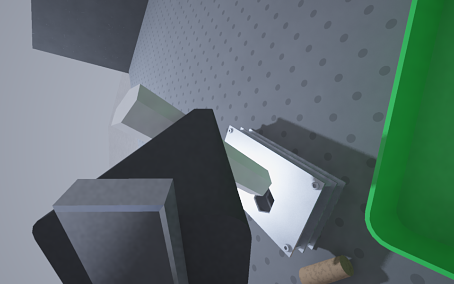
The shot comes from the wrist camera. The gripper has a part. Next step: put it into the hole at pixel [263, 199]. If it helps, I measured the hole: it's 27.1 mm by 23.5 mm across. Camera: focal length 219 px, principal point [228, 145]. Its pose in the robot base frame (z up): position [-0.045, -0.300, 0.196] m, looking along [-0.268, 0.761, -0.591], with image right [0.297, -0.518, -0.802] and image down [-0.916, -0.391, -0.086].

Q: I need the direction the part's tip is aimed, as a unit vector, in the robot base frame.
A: [-0.37, -0.01, -0.93]

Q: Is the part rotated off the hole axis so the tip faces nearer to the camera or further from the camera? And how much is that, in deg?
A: Further, 12 degrees

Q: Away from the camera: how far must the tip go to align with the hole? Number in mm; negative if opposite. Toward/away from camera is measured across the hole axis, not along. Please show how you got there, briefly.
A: Tip at [259, 182], hole at [263, 199]
Gap along the axis ≈ 26.9 mm
Pushed straight in, it lands at [280, 181]
Its miss has a component of 18.3 px nearer to the camera
Scale that way ≈ 0.79 px/mm
Offset = 18.3 / 0.79 = 23.2 mm
Final answer: 23.2

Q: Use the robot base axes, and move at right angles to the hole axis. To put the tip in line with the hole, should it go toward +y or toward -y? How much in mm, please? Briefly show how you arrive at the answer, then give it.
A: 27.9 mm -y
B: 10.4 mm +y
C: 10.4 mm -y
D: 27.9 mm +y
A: Move toward the bottom of the picture ≈ 15.2 mm, along [-0.82, -0.57, 0.00]
Move further from the camera ≈ 23.3 mm, along [-0.57, 0.82, 0.00]
y: 15.2 × -0.57 + 23.3 × 0.82 = 10.4 mm
Final answer: B

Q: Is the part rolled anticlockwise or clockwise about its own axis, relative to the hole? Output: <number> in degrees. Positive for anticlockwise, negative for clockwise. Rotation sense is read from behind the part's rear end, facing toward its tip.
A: -1

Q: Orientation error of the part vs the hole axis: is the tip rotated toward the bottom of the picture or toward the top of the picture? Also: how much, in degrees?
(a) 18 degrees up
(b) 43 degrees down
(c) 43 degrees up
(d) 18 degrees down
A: d

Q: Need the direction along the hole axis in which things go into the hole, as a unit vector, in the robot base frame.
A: [0.00, 0.00, -1.00]

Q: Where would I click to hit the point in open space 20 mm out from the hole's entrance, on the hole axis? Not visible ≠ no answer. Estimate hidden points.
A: [248, 200]

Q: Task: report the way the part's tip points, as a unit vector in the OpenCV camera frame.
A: [0.64, 0.43, 0.64]

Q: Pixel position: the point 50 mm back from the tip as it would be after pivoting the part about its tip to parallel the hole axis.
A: [208, 183]

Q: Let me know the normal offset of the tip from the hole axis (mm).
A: 27.9 mm
